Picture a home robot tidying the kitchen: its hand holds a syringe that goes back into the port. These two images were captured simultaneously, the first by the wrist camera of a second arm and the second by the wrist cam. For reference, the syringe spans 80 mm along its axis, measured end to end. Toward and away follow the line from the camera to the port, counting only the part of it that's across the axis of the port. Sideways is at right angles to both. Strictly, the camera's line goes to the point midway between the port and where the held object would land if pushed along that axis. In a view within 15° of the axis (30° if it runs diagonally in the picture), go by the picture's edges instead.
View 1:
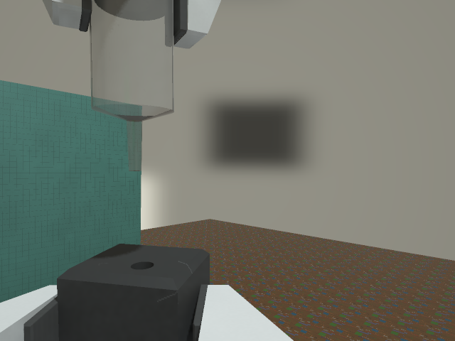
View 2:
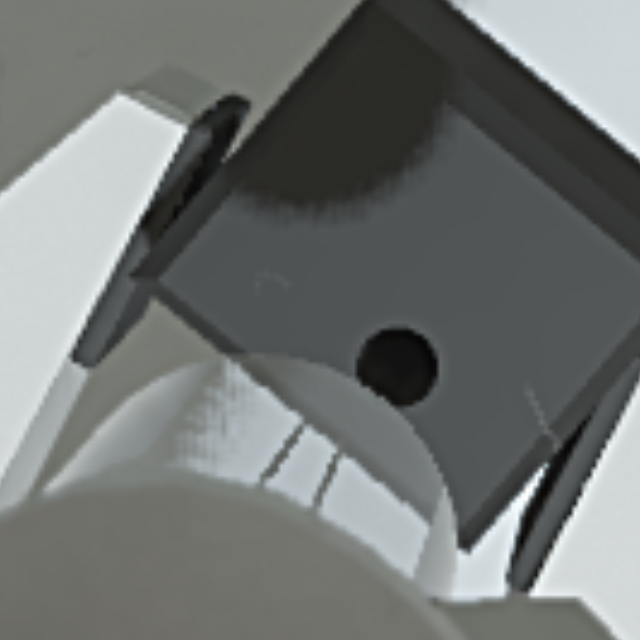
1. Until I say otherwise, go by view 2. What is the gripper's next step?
Shift the syringe 3 mm to the right and 3 mm away from the viewer. Then guide it straight in.
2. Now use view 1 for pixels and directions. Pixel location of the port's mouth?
[142, 265]
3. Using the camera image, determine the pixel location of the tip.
[135, 170]
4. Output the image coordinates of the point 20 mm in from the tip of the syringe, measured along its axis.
[134, 104]
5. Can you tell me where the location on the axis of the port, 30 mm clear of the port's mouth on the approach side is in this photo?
[141, 164]
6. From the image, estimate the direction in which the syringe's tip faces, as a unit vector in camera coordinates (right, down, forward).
[0.00, 1.00, 0.05]
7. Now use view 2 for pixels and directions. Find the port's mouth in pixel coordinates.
[397, 367]
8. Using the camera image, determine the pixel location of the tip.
[317, 444]
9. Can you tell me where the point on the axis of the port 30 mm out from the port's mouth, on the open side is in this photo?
[327, 507]
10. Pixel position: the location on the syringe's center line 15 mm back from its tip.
[268, 530]
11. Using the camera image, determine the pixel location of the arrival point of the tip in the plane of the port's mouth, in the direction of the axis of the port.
[384, 323]
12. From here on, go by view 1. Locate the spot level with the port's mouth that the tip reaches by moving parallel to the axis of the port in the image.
[136, 262]
